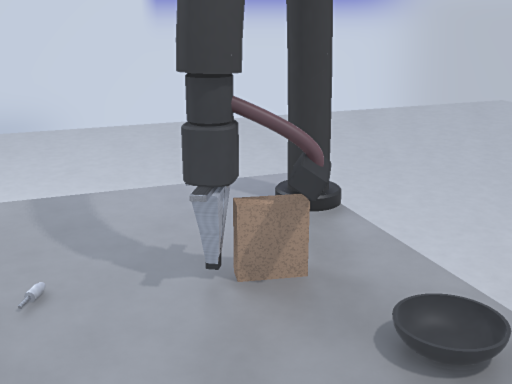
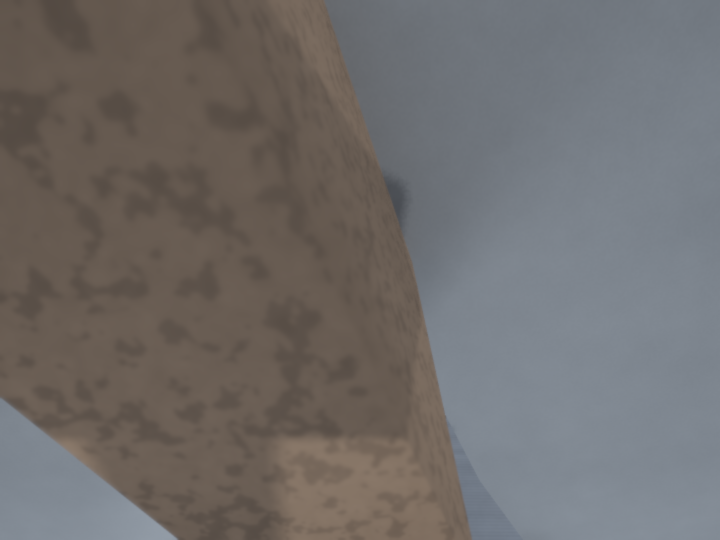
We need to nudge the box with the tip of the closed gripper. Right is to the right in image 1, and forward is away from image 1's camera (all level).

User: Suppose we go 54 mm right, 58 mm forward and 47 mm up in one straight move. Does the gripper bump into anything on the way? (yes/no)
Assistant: yes
